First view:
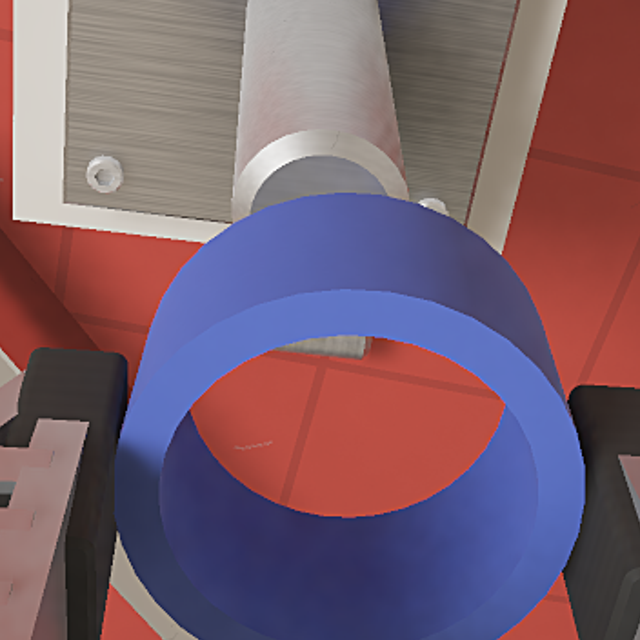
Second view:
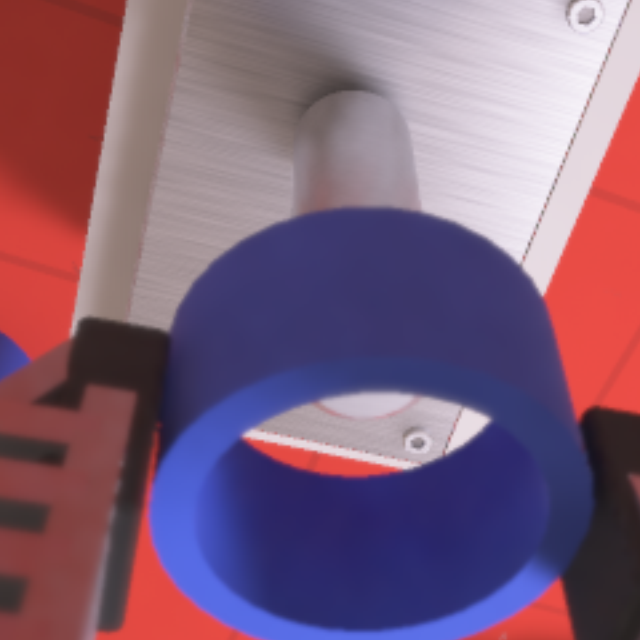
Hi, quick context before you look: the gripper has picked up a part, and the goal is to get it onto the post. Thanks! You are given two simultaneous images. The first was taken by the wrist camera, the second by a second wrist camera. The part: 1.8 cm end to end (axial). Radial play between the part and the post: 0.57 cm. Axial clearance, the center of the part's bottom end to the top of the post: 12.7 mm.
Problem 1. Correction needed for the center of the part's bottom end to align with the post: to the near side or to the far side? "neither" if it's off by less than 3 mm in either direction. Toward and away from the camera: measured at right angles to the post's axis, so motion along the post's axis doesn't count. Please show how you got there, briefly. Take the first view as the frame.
The first view: leading end at [347, 383], post at [321, 221]
The second view: leading end at [361, 367], post at [365, 366]
Let g be the gap along the axis, d the offset away from the first view's camera, and s the offset to the right in the first view
s ≈ 1.5 mm
In the first view it looks 13.5 mm out along the axis: 0.47 g + 0.88 d - 0.01 s = 13.5
In the second view it looks 0.1 mm out along the axis: 0.57 g - 0.82 d - 0.11 s = 0.1
Solving: g = 12.8 mm, d = 8.5 mm
So: near side

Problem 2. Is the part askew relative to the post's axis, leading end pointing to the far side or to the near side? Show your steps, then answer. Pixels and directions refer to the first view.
Leading end at [347, 383]
10 mm back along its center line: [348, 445]
If it were straight, that would be at [352, 457]
The difference has a component of 11.6 px to the near side
At about 10.13 px/mm, that's 11.6 / 10.13 = 1.1 mm
Its rear end leans asin(1.1 / 10) = 6° that way, so its leading end points to the far side
So: far side

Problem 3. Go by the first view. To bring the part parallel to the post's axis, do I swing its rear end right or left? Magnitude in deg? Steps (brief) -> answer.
Leading end at [347, 383]
10 mm back along its center line: [348, 445]
If it were straight, that would be at [352, 457]
The difference has a component of 3.1 px left
At about 12.88 px/mm, that's 3.1 / 12.88 = 0.2 mm
Its rear end leans asin(0.2 / 10) = 1° that way, so its leading end points right
So: right, 1°
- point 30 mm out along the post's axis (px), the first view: [330, 426]
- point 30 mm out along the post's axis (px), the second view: [378, 577]
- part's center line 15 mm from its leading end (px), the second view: [370, 493]
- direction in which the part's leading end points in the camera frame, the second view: [-0.06, -0.69, 0.72]
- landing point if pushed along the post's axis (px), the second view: [357, 292]
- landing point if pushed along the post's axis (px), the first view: [342, 303]

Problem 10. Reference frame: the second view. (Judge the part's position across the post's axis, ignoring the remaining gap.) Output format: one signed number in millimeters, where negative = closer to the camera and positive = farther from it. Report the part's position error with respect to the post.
-8.7

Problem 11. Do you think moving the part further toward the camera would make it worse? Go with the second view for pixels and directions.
Yes
